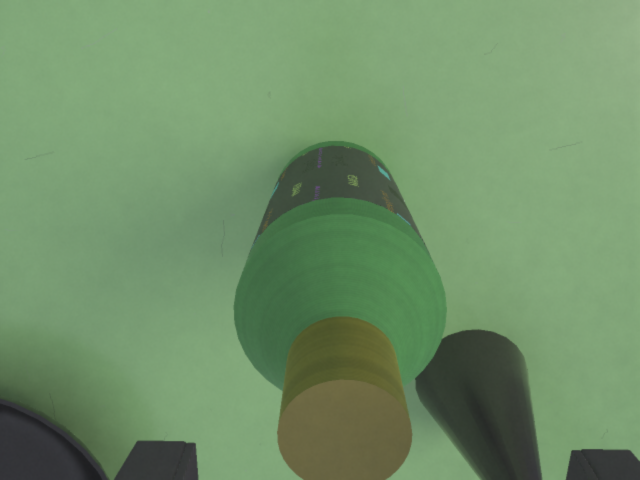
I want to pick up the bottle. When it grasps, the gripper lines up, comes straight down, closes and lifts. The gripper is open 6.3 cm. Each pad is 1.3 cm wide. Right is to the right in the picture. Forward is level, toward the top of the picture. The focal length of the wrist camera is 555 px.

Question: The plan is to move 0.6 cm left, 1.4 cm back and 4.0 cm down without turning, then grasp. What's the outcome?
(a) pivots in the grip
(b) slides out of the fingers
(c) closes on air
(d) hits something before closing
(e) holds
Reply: e

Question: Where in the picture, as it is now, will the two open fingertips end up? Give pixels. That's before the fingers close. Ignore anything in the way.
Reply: (215, 401) and (468, 406)

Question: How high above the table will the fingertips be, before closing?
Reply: 16.0 cm
